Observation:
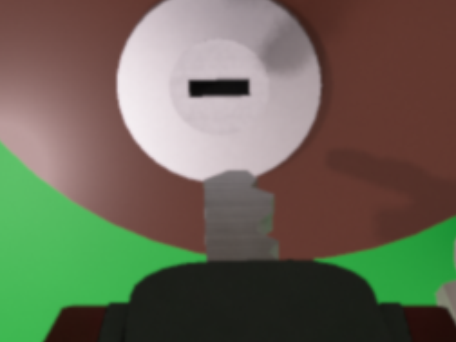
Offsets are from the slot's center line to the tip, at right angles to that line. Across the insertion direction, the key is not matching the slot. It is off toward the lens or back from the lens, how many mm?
Back from the lens, 5.7 mm.
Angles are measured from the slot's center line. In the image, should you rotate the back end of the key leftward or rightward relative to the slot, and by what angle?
Leftward, 2°
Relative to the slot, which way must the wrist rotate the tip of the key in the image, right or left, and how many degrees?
Right, 2 degrees
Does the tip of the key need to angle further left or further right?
Further right
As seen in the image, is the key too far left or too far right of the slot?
Too far right
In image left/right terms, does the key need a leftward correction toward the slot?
Yes
